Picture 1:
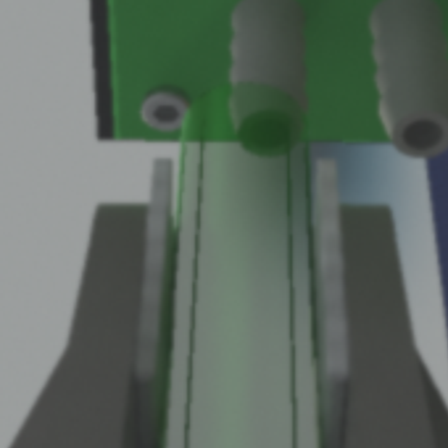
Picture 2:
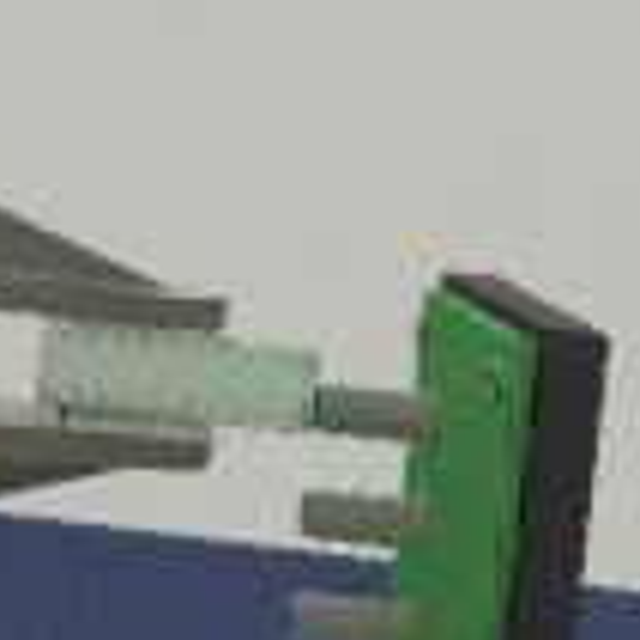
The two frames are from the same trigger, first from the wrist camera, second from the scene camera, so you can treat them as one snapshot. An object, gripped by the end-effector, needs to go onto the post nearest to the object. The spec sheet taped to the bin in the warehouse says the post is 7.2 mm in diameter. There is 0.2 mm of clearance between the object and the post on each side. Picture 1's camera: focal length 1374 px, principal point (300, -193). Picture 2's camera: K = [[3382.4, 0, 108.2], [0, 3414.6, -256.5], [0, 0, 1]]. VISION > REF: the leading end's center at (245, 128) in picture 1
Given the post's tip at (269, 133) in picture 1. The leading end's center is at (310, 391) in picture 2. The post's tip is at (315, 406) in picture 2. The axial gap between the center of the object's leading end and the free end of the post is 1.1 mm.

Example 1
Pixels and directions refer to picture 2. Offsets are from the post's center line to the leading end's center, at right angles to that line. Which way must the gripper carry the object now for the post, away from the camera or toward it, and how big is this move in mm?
Away from the camera, 2 mm.
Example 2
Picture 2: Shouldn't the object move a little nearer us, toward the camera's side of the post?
No
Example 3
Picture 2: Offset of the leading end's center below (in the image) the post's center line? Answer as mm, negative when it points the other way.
-2
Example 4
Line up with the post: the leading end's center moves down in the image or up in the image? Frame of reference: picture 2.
down
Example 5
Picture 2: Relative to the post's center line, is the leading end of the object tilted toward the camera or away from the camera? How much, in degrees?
0 deg
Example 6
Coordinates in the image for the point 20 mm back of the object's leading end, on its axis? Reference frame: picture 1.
(242, 318)
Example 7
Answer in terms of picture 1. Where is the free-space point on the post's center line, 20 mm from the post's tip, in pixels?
(270, 321)
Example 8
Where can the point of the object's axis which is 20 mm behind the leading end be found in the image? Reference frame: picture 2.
(157, 373)
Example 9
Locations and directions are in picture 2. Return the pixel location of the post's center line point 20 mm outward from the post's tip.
(162, 389)
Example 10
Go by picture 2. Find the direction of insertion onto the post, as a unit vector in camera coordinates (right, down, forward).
[0.99, 0.13, 0.09]
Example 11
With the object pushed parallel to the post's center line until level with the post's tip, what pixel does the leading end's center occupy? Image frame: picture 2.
(319, 392)
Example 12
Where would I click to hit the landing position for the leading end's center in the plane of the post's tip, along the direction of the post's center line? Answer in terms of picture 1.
(245, 119)
